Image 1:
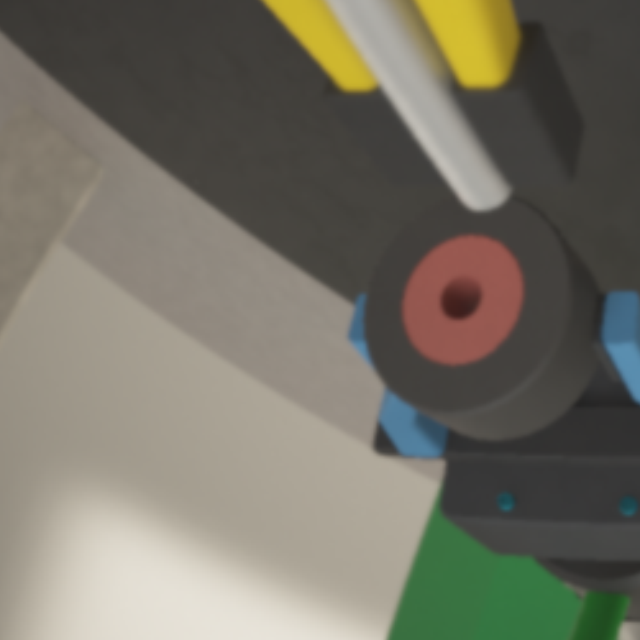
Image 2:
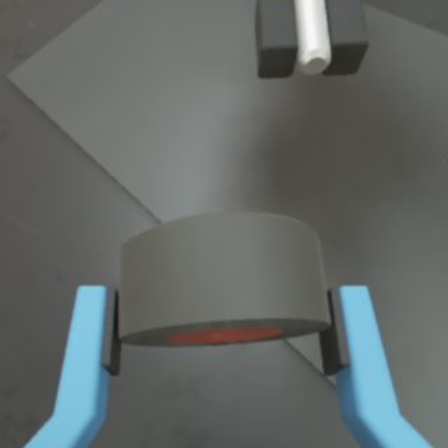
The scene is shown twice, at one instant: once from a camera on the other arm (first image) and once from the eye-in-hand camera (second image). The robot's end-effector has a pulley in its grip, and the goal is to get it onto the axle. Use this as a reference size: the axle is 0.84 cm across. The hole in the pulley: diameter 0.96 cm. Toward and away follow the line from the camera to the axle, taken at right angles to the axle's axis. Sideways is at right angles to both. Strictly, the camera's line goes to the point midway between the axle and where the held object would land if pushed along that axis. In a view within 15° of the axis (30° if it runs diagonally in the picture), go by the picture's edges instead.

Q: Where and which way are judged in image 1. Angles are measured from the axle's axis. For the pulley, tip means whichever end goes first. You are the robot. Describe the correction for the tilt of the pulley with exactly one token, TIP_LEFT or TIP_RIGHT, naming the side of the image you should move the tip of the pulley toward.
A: TIP_RIGHT

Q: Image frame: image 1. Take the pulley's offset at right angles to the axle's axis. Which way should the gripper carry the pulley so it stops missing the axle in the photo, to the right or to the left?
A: It should carry it to the right.

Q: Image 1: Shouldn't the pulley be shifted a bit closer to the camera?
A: Yes
